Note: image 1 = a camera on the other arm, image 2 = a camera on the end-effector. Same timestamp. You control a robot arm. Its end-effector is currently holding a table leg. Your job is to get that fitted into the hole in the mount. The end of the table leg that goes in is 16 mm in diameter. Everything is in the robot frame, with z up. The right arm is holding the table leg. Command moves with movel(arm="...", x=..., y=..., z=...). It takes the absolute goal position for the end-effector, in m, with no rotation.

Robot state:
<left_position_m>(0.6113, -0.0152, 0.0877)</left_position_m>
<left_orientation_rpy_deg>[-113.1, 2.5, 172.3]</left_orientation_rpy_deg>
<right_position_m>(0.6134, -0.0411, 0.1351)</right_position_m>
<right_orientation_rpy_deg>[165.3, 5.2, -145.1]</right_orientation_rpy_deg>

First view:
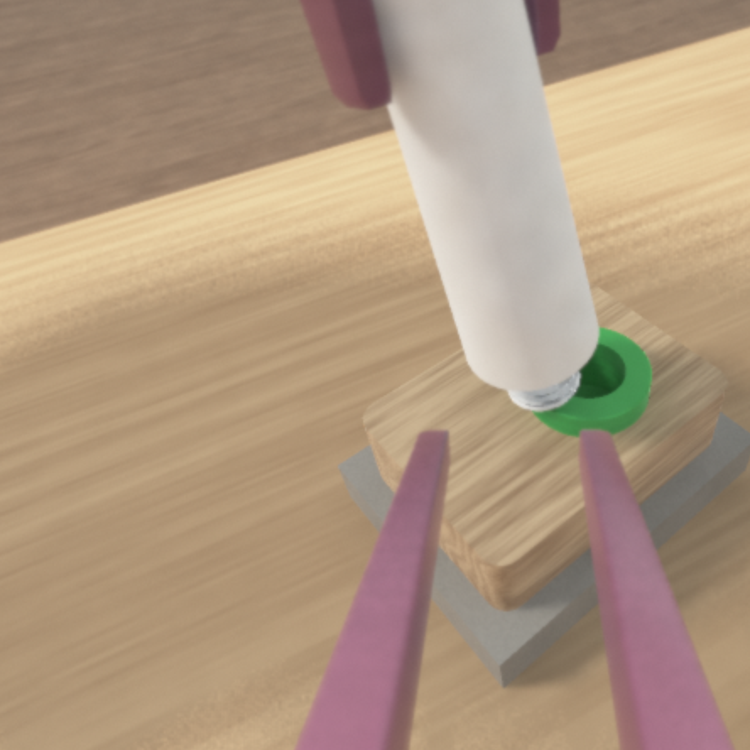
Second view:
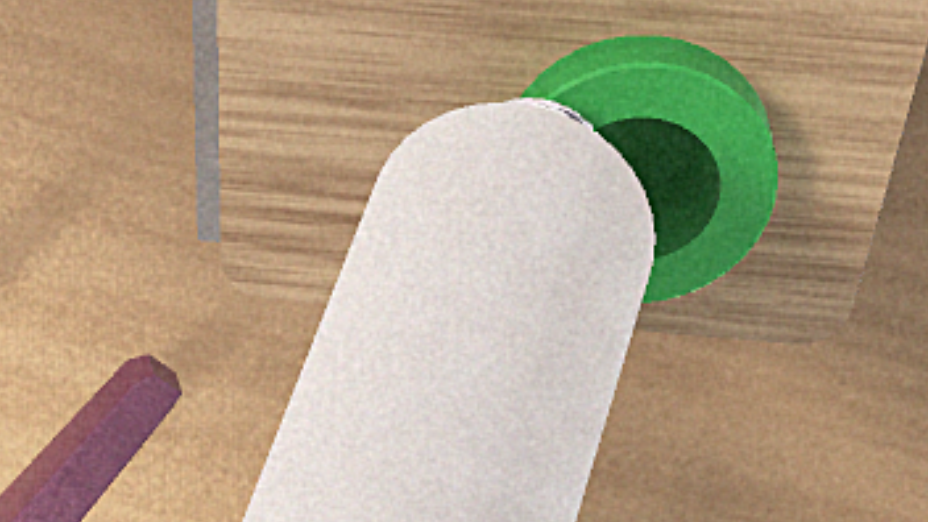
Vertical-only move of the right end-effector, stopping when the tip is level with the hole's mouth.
movel(arm="right", x=0.6134, y=-0.0411, z=0.1332)
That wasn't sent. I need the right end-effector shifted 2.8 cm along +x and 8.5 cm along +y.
movel(arm="right", x=0.6414, y=0.0439, z=0.1351)
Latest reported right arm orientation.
[165.3, 5.2, -145.1]
